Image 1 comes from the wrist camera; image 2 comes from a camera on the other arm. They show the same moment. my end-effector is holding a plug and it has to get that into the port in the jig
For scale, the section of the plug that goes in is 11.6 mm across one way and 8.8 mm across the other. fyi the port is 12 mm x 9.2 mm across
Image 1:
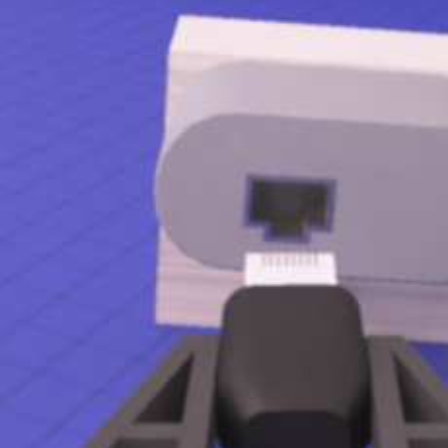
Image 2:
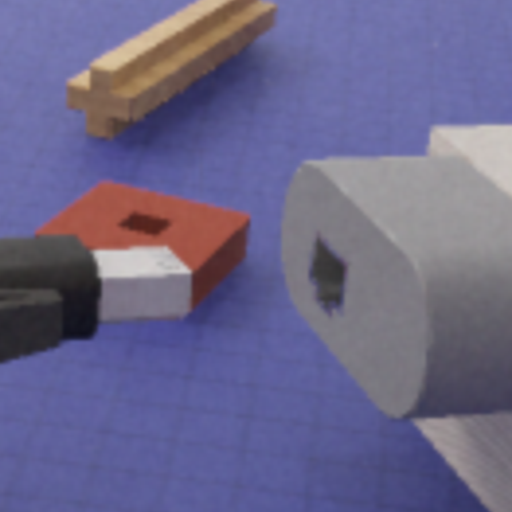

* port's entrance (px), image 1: (289, 203)
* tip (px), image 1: (289, 275)
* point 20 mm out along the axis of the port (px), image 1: (289, 260)
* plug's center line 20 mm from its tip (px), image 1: (292, 350)
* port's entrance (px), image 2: (328, 271)
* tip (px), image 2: (178, 279)
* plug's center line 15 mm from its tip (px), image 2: (85, 285)
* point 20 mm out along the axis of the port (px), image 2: (208, 278)
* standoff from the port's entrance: 24.9 mm
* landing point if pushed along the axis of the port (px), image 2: (328, 271)
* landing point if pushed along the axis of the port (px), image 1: (290, 203)

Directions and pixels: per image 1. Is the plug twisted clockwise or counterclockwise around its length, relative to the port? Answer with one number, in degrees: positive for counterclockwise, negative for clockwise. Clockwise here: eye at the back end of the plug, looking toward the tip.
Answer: +4

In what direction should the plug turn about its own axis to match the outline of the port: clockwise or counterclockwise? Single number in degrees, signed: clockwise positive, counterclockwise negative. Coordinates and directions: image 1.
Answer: +4

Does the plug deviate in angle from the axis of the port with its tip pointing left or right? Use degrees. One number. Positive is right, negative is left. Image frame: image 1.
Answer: -1

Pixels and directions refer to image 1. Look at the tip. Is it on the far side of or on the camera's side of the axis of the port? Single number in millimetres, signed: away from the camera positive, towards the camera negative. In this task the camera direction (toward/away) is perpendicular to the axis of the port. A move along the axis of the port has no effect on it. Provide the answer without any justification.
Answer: 0.0

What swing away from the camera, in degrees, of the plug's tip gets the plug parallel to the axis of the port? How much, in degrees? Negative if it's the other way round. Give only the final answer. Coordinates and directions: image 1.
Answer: 0
